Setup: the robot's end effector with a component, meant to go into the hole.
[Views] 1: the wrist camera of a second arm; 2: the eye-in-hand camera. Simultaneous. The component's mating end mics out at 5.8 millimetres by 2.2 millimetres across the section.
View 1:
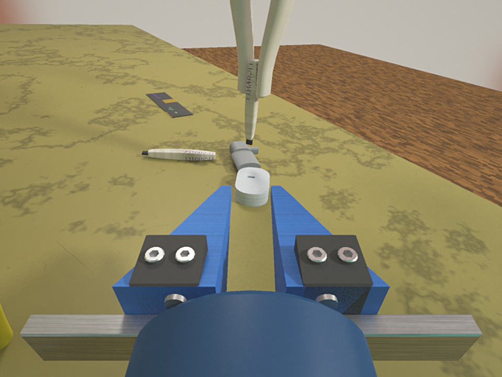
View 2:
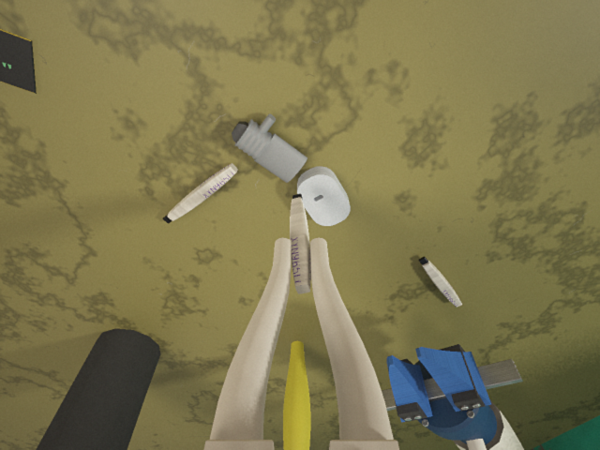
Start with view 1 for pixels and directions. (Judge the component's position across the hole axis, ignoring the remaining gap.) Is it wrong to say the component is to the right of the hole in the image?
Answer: Yes
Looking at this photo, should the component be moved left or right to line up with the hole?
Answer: It should be moved right.
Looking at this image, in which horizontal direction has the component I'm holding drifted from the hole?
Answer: To the left.
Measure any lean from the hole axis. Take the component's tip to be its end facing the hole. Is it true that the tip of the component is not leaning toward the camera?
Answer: Yes
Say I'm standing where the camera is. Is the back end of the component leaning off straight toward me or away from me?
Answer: Toward
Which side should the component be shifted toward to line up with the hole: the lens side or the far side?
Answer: the lens side
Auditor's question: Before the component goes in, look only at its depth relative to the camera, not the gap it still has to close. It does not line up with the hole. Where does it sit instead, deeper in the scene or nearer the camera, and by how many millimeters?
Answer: Deeper in the scene, 20 mm
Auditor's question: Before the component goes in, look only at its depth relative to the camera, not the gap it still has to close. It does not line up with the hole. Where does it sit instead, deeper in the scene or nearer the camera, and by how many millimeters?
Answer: Deeper in the scene, 20 mm
